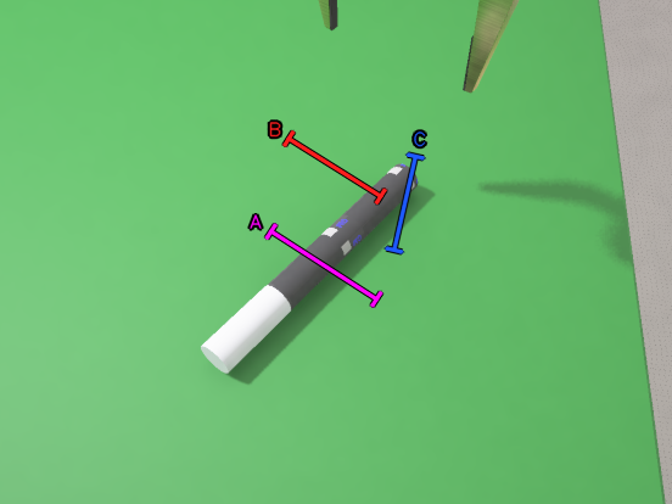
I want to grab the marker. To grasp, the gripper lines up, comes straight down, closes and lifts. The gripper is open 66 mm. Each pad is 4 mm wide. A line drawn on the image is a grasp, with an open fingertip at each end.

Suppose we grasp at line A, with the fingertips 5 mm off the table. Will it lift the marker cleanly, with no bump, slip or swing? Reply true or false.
true
